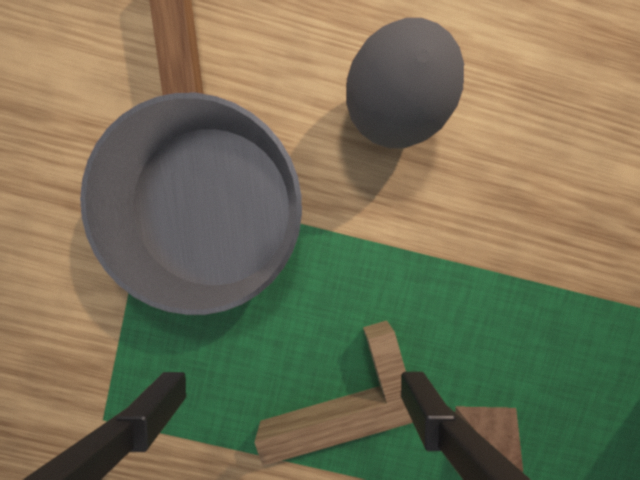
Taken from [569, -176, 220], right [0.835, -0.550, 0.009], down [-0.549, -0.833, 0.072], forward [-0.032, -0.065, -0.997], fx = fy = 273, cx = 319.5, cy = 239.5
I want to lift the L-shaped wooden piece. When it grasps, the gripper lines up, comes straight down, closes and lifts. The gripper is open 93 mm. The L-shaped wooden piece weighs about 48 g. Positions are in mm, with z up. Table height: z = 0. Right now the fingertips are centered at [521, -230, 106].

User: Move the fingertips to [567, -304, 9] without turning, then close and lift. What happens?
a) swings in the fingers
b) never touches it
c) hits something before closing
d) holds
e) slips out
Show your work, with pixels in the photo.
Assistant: Open fingertips: [345, 353] and [460, 353]
Their height above the table: 9 mm
Way in: clear.
The fingers overlap it by 14 mm from their tips.
Width at the pads: 21 mm
Once gripped, the pads press on it about 10° from head-on.
Weight: about 48 g
Center of mass: [351, 403], 47 mm horizontally from the middle of where it's gripped
The pads can hold that.
Answer: d
